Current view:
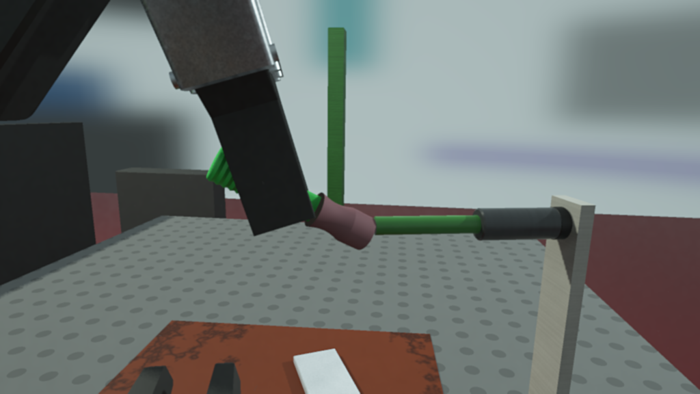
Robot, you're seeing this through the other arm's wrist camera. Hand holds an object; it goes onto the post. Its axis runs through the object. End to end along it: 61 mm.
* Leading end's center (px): [365, 233]
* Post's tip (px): [374, 225]
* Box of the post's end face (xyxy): [373, 216, 376, 235]
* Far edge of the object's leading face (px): [357, 231]
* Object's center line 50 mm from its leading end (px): [244, 176]
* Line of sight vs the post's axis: 80 degrees
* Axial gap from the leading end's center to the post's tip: 3.5 mm
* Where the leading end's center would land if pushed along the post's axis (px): [374, 233]
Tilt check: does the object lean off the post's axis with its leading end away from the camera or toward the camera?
Away
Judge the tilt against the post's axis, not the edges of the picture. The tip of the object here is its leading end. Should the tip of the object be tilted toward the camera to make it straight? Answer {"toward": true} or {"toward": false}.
{"toward": true}
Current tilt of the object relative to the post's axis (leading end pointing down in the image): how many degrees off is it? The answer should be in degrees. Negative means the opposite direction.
24
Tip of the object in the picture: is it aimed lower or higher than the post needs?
lower
